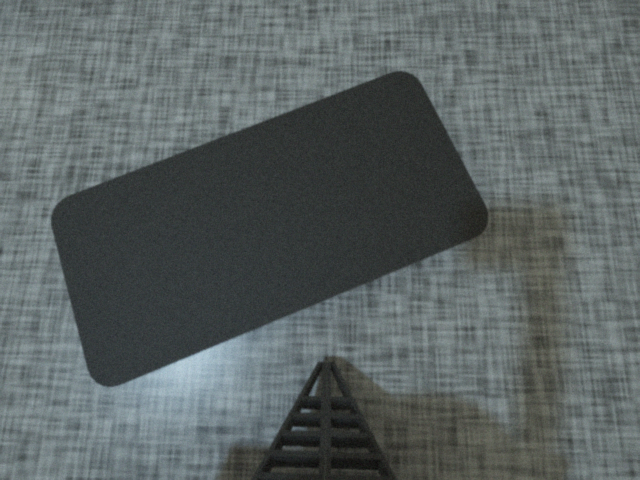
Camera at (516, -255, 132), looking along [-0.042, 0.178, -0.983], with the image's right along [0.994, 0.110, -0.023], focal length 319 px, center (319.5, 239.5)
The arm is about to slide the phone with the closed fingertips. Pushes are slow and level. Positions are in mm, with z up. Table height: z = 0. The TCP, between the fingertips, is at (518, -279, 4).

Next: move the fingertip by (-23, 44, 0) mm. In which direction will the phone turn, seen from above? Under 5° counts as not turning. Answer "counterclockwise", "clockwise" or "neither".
neither

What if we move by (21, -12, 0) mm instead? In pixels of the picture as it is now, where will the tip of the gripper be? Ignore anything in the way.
(378, 407)
